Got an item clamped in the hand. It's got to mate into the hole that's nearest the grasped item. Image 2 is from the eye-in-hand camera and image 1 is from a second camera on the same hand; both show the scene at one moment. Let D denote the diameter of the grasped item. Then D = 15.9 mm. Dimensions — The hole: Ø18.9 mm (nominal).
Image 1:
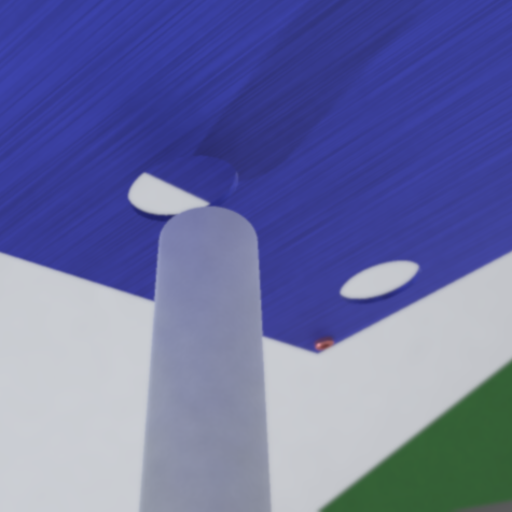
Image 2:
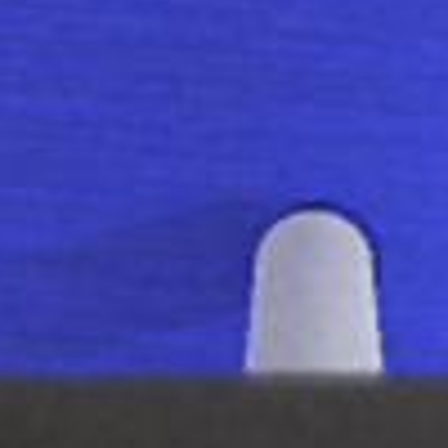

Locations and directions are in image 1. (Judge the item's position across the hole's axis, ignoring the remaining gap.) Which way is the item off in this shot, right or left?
It's off to the right.
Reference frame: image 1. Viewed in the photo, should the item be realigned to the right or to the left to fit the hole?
Left
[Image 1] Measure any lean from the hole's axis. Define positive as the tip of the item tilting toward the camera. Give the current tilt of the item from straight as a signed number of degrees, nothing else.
-18
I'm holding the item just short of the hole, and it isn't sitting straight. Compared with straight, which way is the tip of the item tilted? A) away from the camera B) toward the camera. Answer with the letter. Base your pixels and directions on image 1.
A
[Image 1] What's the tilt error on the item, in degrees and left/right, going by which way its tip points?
10° right
